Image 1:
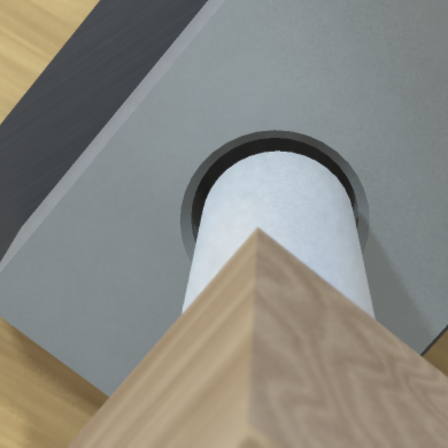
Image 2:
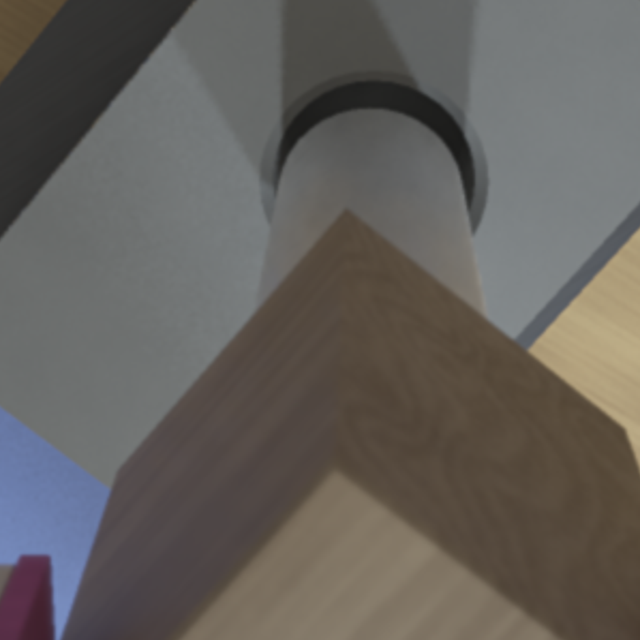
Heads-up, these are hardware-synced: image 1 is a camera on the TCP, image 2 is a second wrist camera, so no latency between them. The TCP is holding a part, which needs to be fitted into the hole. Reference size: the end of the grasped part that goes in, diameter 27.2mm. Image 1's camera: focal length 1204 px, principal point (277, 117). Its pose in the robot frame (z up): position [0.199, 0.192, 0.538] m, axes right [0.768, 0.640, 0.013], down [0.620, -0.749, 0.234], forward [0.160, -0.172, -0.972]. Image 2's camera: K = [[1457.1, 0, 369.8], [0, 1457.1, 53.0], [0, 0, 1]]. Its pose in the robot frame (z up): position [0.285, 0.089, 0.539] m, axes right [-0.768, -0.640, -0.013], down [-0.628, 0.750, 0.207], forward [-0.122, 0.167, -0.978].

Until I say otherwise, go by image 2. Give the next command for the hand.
It's lined up and straight, so guide it straight in.

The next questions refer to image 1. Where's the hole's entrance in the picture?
(275, 222)

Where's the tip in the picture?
(277, 221)

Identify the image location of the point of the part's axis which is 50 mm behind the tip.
(277, 331)

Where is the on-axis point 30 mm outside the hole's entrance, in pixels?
(277, 282)

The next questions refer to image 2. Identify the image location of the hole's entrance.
(373, 182)

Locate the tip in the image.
(370, 193)

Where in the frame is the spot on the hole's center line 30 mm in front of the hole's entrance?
(371, 250)

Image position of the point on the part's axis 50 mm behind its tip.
(370, 329)

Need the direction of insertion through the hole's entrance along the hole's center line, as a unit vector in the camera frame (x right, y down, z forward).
[0.01, -0.21, 0.98]

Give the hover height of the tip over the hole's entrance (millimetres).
2.6 mm

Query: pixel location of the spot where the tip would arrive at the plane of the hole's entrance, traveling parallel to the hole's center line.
(370, 188)

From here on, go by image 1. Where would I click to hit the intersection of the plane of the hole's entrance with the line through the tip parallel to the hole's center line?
(277, 217)
